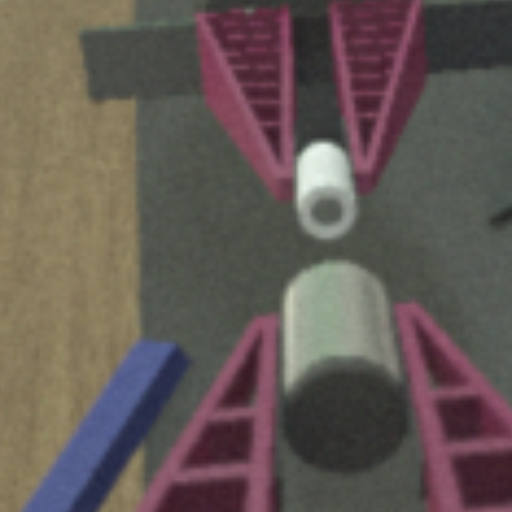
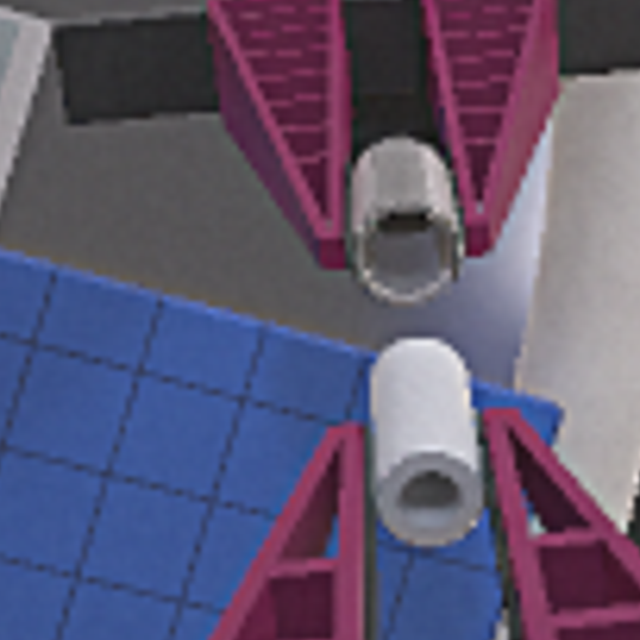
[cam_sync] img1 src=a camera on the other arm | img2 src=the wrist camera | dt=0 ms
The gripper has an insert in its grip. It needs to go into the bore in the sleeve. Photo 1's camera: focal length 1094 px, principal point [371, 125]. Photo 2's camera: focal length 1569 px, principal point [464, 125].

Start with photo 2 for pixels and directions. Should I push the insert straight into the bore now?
Yes. It's lined up and straight, so guide it straight in.
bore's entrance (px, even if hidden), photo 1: [335, 307]
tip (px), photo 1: [327, 211]
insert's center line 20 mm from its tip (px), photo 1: [324, 173]
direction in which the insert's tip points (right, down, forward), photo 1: [0.07, 0.29, -0.96]
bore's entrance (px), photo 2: [406, 255]
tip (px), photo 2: [419, 382]
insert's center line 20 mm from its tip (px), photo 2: [428, 477]
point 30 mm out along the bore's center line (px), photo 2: [416, 353]
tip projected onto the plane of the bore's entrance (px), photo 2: [406, 255]
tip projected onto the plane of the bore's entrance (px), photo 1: [335, 307]
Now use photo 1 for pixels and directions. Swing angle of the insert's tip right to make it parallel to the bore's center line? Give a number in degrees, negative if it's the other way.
0
